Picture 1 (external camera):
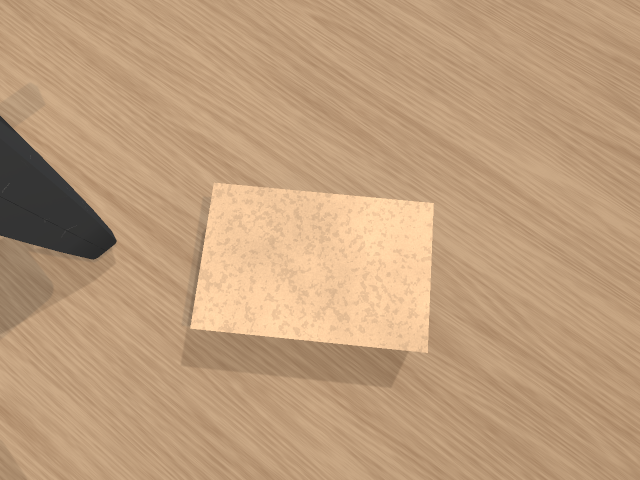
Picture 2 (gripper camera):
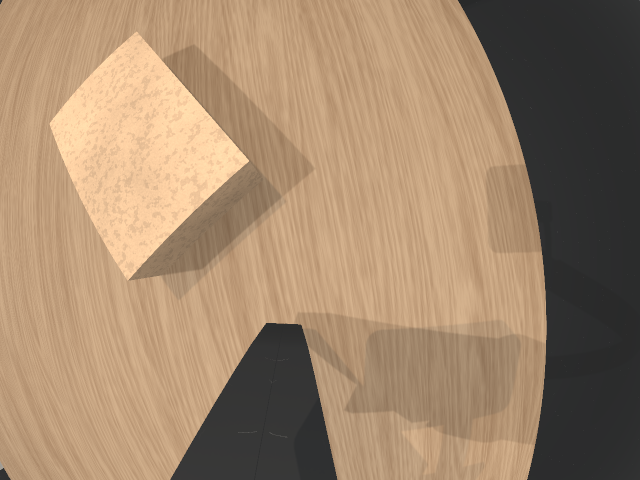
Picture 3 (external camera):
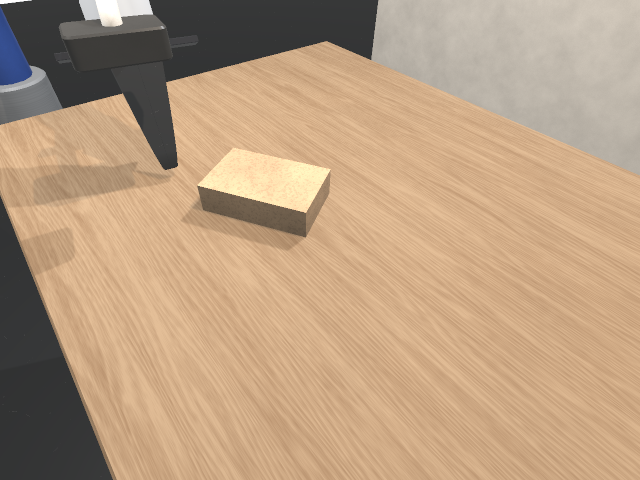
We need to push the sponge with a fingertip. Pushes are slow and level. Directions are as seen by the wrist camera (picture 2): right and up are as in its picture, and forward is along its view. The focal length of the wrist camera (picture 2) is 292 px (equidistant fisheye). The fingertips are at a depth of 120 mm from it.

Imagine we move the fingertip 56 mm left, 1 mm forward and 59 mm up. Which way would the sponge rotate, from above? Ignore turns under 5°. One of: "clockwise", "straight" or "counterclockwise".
straight
